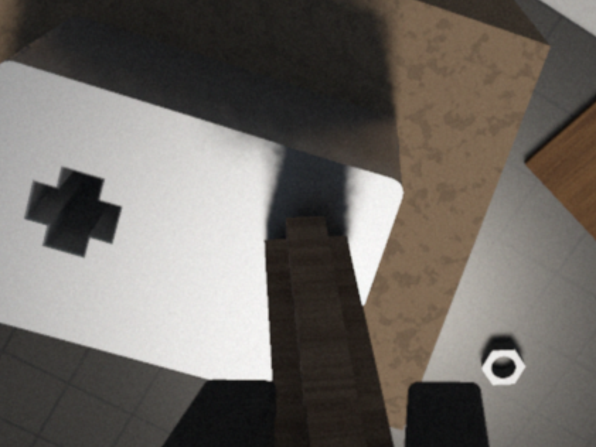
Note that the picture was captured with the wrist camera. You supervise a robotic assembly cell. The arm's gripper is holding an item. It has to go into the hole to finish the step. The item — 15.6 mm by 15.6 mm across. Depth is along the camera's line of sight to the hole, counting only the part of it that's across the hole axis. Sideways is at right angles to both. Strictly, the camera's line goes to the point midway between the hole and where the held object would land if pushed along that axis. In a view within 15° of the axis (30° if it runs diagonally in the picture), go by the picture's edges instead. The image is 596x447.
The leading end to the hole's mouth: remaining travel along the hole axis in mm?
2.3 mm

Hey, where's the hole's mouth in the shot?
(73, 212)

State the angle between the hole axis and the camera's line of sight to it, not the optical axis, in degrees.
25°

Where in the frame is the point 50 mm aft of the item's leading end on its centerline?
(327, 408)

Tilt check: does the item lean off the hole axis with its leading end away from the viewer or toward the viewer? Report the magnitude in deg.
toward, 1°

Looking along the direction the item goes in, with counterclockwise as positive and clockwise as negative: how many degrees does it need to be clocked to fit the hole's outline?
-18°

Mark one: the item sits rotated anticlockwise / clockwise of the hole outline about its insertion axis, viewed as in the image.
anticlockwise

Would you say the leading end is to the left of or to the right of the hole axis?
right

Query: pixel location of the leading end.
(306, 254)

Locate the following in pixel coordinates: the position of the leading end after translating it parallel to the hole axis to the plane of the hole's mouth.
(307, 250)

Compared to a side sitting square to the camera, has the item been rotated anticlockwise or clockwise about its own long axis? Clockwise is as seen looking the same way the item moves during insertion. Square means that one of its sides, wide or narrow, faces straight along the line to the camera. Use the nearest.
clockwise

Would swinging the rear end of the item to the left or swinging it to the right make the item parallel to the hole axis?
left

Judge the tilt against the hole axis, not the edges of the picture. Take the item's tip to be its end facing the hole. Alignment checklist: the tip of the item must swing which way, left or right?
right

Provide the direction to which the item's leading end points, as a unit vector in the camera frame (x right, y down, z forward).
[-0.17, -0.42, 0.89]

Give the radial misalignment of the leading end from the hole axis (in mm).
43.6 mm
